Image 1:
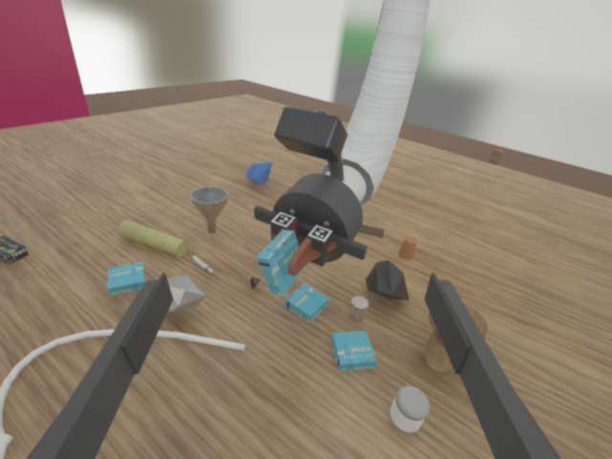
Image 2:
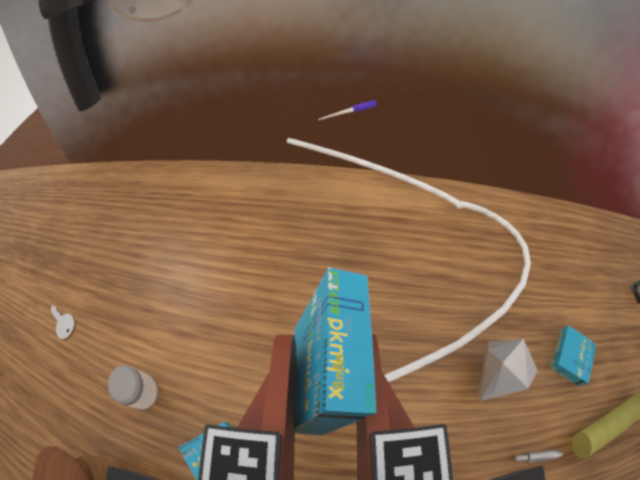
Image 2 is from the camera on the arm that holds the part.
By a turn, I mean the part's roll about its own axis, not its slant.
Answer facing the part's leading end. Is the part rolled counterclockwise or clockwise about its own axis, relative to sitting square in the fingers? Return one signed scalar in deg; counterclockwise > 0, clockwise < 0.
19
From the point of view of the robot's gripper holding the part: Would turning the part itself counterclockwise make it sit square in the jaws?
yes
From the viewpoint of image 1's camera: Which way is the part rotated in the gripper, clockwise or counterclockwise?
counterclockwise
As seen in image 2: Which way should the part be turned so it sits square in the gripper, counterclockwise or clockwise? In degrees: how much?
counterclockwise, 19°
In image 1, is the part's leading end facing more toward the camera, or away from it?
toward
